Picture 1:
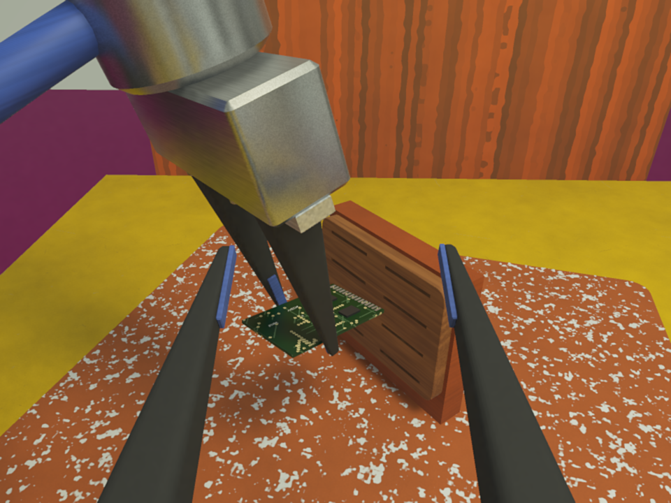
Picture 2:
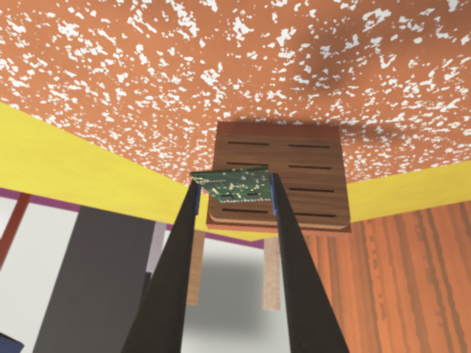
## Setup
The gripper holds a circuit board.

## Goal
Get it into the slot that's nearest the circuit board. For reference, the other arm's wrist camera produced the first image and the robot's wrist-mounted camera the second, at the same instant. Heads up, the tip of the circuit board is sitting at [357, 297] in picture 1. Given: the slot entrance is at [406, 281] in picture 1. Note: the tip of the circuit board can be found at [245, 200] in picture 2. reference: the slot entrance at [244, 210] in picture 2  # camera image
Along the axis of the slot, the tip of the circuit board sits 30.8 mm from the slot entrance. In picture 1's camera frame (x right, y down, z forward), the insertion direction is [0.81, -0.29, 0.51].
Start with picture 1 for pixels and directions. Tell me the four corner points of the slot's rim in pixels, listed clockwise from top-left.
[385, 265], [430, 295], [430, 298], [385, 268]

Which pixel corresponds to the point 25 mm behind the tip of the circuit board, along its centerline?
[318, 315]

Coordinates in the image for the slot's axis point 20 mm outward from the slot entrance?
[375, 294]

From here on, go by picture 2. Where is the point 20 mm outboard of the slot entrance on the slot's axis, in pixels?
[245, 201]

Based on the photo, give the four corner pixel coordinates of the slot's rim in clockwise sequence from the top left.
[222, 208], [268, 210], [268, 213], [221, 210]

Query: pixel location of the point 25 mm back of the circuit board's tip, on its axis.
[238, 189]

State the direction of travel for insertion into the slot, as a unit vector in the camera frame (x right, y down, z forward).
[0.02, 0.42, 0.91]

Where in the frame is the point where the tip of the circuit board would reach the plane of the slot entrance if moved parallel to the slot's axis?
[244, 215]

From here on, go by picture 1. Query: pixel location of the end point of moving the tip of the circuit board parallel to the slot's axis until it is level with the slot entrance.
[407, 276]

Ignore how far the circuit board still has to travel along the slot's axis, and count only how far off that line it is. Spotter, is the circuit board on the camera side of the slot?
Yes

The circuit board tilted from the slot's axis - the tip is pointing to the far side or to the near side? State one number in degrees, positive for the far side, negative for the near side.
11

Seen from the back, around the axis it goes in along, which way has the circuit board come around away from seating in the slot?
Counterclockwise

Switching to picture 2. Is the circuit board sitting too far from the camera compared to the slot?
No

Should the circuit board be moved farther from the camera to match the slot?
Yes
